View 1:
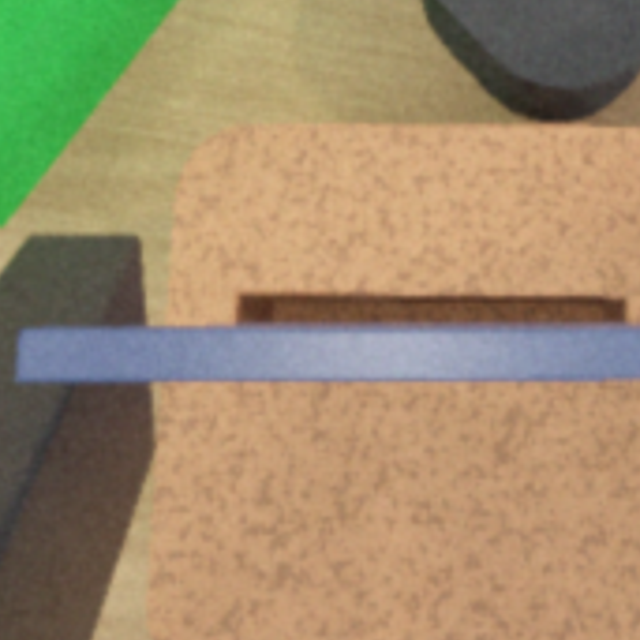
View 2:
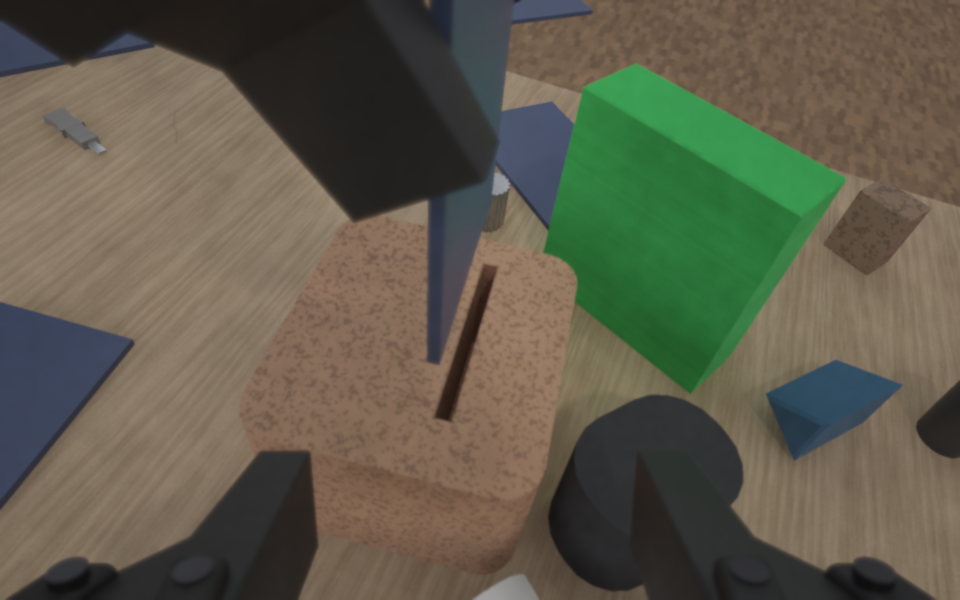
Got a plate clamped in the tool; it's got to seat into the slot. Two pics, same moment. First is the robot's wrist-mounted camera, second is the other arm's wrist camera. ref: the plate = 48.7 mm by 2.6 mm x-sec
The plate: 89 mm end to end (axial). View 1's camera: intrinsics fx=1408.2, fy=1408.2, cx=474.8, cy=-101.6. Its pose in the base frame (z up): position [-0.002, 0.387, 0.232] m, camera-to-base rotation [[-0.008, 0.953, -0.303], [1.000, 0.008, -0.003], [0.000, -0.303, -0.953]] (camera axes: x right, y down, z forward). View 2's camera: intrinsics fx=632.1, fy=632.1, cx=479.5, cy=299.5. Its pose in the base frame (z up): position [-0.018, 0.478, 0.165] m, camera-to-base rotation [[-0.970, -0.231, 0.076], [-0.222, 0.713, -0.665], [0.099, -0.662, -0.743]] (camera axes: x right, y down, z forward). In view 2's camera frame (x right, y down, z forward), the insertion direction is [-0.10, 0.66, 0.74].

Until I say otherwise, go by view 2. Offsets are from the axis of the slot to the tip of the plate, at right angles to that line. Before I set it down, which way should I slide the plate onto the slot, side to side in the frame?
Right
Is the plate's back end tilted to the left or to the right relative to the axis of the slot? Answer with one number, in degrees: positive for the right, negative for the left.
-1
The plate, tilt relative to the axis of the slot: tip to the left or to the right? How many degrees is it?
right, 1°
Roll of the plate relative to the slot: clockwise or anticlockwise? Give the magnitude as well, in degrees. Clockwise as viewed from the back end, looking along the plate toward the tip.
0°
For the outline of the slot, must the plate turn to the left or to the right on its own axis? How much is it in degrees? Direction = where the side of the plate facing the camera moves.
0°
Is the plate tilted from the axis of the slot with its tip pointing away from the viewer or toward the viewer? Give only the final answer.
away
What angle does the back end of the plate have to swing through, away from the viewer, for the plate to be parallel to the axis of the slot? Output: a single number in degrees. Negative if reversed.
3
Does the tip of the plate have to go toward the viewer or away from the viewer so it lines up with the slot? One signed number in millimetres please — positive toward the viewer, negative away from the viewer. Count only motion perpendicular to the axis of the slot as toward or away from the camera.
-0.5
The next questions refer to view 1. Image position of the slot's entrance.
(431, 311)
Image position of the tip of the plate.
(434, 336)
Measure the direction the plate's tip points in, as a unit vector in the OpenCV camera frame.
[-0.06, 0.29, 0.96]
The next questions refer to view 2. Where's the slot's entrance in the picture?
(469, 333)
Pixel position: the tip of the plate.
(462, 273)
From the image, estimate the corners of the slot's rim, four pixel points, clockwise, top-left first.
(484, 262), (498, 265), (451, 421), (434, 416)
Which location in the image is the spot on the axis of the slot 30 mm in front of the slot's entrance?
(482, 243)
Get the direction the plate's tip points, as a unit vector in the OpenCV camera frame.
[-0.07, 0.62, 0.78]
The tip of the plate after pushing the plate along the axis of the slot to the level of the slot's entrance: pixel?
(455, 333)
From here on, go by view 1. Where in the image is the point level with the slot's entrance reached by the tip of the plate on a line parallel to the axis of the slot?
(439, 337)
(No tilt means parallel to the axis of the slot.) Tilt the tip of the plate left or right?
Right
